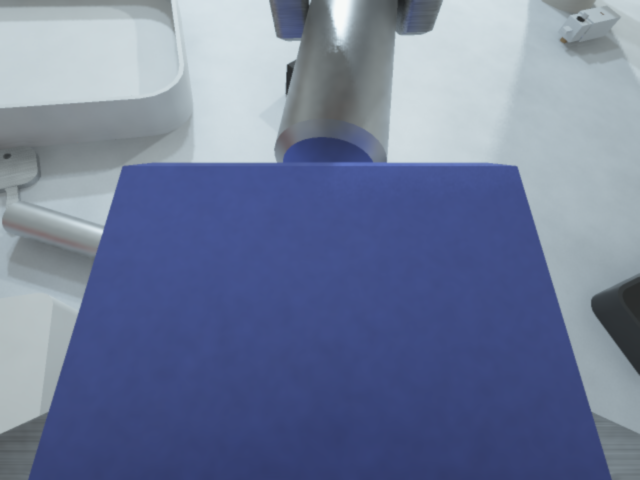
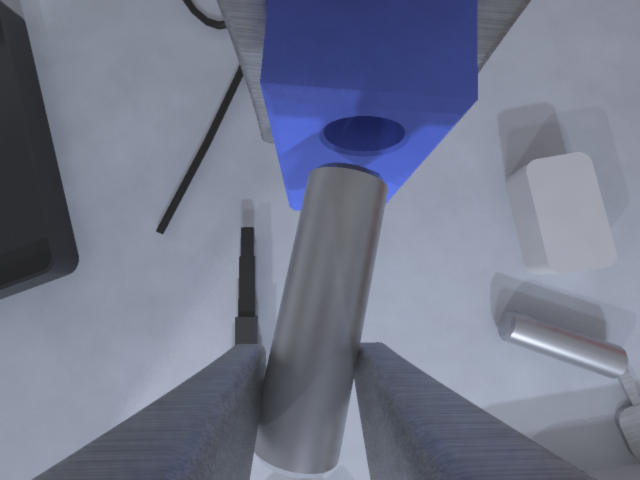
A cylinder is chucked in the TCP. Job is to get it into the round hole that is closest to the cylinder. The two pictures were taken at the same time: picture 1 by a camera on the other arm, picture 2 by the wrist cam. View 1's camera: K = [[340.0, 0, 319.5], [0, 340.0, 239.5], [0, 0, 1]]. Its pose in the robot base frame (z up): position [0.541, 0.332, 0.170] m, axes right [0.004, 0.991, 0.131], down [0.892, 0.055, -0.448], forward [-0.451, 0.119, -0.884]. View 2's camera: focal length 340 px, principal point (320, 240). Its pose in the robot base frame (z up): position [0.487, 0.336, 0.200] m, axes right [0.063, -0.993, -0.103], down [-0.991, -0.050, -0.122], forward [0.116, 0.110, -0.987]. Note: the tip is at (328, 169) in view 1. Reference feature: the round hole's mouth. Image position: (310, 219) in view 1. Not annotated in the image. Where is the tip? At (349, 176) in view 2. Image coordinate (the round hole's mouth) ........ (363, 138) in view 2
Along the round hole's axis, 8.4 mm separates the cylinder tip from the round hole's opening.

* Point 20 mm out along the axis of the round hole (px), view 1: (311, 110)
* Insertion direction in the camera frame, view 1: [0.00, 0.91, -0.42]
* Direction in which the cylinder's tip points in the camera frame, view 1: [-0.14, 0.89, -0.43]
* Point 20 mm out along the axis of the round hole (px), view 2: (358, 230)
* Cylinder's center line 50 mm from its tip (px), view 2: (299, 423)
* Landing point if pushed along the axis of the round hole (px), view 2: (351, 138)
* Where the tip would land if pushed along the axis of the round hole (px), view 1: (329, 220)
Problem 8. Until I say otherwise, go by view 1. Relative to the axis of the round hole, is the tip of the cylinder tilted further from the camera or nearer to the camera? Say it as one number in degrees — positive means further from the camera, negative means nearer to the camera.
0
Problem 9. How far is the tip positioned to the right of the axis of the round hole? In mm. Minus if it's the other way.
+2.6
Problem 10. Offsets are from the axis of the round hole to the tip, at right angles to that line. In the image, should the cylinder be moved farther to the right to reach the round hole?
No
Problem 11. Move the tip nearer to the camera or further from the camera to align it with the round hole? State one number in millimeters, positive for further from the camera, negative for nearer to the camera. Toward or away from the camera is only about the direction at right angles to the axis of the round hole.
-0.2
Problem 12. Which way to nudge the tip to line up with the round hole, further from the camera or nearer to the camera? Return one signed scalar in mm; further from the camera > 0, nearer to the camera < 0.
-0.2
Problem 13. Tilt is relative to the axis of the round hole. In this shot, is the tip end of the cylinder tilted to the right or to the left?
It's tilted to the left.
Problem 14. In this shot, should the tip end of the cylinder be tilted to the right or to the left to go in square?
It should be tilted to the right.
